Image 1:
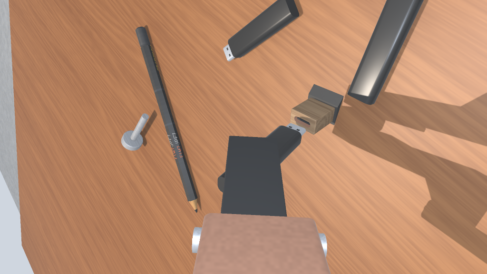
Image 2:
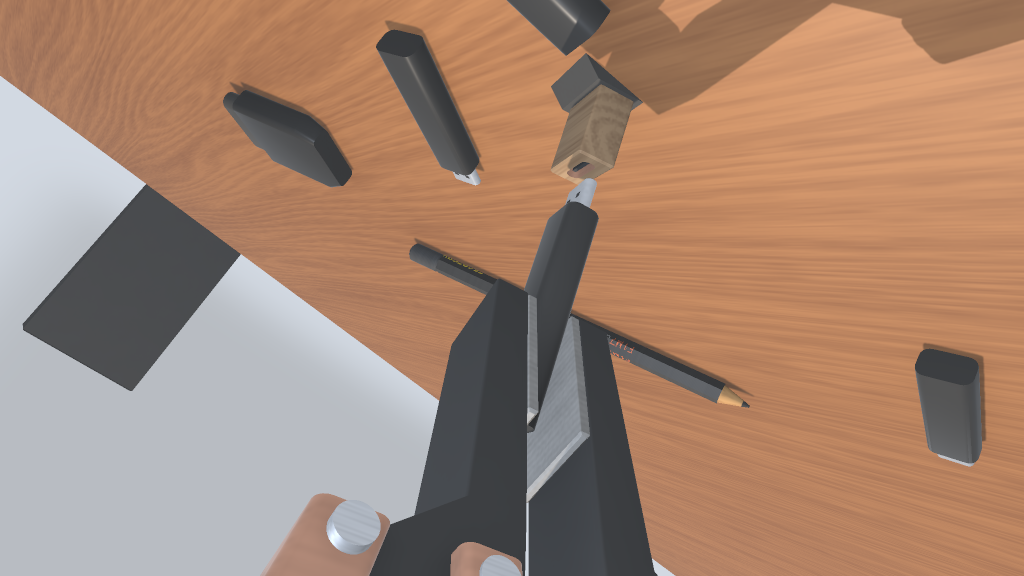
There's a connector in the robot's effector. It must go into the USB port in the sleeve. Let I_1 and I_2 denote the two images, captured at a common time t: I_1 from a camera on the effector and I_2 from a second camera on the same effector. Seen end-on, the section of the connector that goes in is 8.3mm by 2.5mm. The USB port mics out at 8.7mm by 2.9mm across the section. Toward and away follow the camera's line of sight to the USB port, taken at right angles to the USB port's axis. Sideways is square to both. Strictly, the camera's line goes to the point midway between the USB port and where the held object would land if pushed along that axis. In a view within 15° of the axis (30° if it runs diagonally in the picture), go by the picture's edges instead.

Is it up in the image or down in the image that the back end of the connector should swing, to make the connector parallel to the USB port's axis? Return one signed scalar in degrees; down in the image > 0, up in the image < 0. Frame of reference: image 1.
-5.5

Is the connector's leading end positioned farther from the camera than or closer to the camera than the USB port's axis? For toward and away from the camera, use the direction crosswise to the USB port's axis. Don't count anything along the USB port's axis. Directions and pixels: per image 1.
farther

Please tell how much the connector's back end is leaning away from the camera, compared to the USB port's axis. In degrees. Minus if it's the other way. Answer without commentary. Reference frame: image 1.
-10.0
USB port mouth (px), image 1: (302, 121)
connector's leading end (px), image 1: (297, 127)
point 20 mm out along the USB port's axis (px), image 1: (271, 141)
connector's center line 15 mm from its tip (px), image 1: (280, 143)
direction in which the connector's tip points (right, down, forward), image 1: [0.57, -0.43, 0.70]
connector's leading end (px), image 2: (583, 187)
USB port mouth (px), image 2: (580, 170)
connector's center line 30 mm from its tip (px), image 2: (538, 325)
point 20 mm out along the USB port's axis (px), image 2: (549, 265)
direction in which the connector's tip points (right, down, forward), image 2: [0.30, -0.85, 0.43]
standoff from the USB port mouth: 3.0 mm
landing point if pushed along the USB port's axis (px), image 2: (587, 173)
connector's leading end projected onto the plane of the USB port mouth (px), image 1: (301, 124)

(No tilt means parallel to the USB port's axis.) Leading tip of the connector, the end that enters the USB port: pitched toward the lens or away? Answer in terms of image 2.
Away

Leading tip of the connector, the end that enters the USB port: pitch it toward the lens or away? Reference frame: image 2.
Toward the lens
